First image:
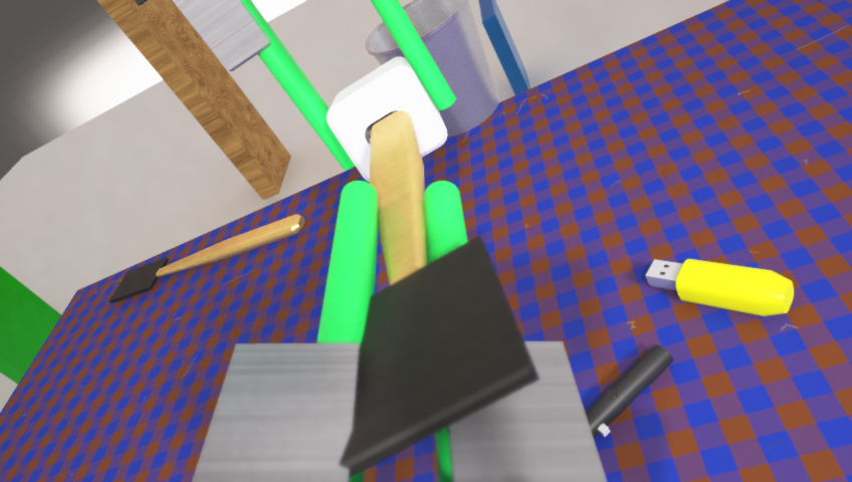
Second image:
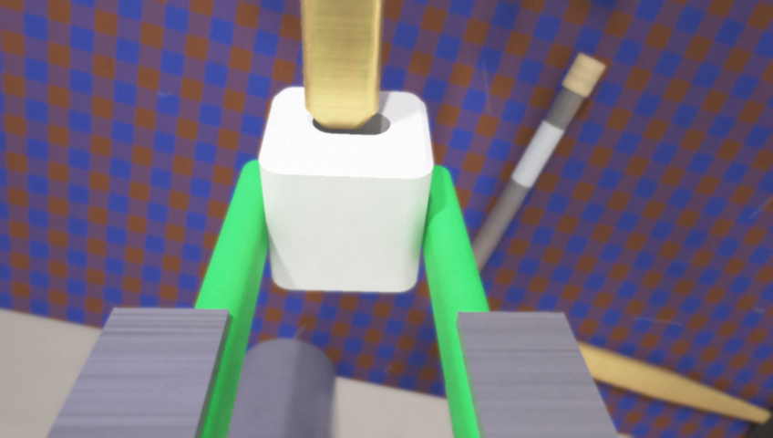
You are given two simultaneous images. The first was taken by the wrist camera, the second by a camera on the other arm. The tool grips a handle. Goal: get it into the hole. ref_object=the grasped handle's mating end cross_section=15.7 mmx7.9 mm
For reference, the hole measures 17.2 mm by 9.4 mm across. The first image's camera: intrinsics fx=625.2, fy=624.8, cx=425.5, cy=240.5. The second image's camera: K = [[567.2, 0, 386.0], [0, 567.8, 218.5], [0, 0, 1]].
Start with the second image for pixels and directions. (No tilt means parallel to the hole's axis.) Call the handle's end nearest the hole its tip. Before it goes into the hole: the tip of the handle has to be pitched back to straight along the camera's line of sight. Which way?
Away from the lens
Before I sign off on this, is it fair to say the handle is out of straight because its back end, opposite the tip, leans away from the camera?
Yes
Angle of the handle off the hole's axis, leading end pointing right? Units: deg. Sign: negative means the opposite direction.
0
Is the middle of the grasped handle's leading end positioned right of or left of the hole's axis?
Left
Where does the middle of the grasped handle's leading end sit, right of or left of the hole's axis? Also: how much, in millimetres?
2.2 mm left
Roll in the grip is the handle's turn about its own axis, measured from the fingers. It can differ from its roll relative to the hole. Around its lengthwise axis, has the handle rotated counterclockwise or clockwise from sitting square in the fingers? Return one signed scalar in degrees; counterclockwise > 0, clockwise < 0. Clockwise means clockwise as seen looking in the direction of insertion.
31
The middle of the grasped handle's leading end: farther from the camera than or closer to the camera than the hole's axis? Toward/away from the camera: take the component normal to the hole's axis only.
Closer
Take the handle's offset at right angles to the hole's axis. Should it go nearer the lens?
No
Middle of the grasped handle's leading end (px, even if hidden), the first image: (391, 124)
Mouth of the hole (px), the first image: (386, 129)
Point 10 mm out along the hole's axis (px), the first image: (386, 135)
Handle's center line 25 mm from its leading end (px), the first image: (392, 142)
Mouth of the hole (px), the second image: (351, 122)
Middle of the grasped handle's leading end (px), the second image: (341, 123)
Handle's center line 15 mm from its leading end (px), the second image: (342, 57)
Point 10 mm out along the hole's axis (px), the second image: (352, 81)
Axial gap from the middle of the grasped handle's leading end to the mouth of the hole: 0.2 mm
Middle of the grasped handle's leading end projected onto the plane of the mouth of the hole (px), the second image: (341, 124)
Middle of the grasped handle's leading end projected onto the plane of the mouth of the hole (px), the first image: (391, 124)
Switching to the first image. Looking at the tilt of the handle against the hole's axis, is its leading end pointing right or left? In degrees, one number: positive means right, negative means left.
-1
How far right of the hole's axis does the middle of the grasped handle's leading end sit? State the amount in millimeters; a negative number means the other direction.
1.5
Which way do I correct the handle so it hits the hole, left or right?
left
